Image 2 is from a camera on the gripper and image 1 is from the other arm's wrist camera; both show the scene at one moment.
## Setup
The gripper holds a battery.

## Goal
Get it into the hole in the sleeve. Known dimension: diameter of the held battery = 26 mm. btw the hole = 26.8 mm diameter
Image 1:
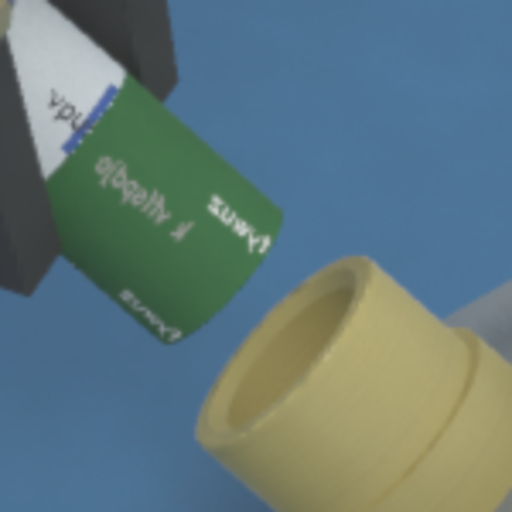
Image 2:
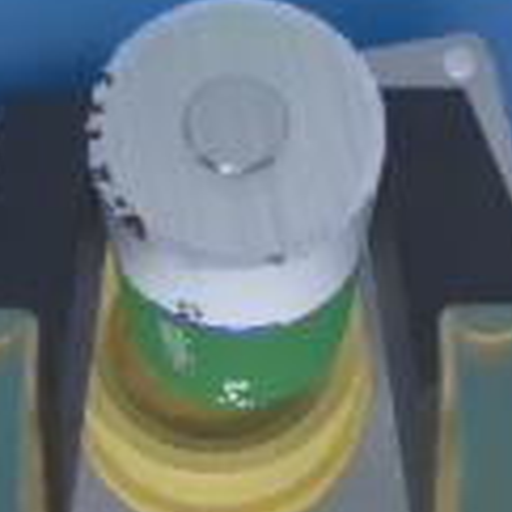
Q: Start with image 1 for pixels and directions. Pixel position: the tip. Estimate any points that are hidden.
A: (222, 277)

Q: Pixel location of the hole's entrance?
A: (281, 349)

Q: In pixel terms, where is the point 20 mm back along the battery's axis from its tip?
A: (120, 187)

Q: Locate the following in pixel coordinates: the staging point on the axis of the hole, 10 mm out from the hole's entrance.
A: (230, 305)

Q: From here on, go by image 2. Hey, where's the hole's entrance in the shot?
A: (215, 329)

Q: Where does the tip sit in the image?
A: (238, 296)

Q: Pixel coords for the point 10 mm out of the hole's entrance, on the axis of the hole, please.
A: (213, 306)

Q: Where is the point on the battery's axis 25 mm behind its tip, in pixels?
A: (237, 224)

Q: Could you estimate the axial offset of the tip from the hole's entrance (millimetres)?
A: 13.2

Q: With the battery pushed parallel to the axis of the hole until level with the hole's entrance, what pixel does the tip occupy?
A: (238, 328)

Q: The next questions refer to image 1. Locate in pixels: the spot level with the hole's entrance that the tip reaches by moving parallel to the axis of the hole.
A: (289, 335)

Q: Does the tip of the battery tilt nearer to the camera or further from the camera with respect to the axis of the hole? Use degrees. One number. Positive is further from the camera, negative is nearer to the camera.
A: 0

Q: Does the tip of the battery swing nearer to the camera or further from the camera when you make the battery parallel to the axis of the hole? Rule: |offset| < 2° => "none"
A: none

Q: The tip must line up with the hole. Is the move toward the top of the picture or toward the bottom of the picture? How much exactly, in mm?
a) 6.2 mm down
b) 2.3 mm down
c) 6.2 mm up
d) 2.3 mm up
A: b

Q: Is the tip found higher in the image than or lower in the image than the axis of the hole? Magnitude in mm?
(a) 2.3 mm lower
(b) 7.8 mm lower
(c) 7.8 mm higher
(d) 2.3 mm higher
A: d

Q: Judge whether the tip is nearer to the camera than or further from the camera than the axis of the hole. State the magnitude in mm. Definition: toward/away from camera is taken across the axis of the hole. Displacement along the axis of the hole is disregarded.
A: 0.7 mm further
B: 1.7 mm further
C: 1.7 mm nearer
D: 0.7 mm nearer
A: B
